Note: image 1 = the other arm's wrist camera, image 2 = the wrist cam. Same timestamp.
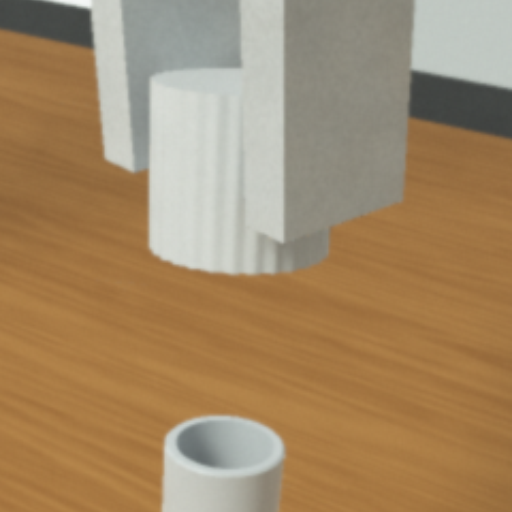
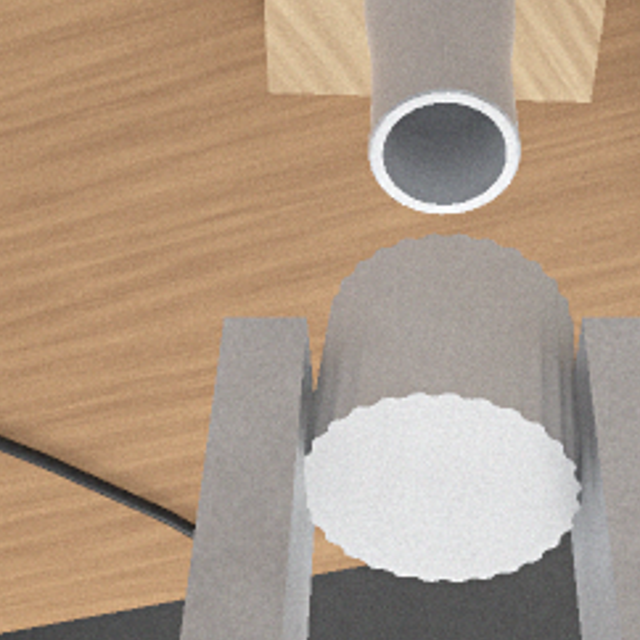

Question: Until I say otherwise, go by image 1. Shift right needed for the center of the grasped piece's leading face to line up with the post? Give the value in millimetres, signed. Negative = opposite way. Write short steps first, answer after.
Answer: Leading end at (238, 247), post at (225, 443)
Gap along the axis ≈ 34.1 mm
Pushed straight on, it lands at (225, 443)
Its miss has a component of 0.1 px left
Scale that way ≈ 6.04 px/mm
Offset = 0.1 / 6.04 = 0.0 mm
So: 0.0

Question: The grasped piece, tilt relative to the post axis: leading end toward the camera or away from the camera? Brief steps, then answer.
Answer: Leading end at (238, 247)
10 mm back along its center line: (241, 180)
If it were straight, that would be at (243, 181)
The difference has a component of 1.4 px away from the camera
At about 2.02 px/mm, that's 1.4 / 2.02 = 0.7 mm
Its back end leans asin(0.7 / 10) = 4° that way, so its leading end points toward the camera
So: Toward

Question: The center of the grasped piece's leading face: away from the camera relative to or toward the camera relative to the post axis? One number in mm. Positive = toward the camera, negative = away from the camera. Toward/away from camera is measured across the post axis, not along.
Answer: 0.0
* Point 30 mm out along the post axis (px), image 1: (236, 272)
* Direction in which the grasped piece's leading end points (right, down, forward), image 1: [-0.04, 0.89, 0.45]
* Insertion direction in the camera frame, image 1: [-0.06, 0.86, 0.51]
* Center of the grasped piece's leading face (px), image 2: (450, 331)
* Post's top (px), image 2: (444, 155)
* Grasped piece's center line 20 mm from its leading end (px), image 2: (441, 464)
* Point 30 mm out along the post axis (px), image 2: (449, 306)
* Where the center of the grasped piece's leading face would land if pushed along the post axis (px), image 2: (444, 155)
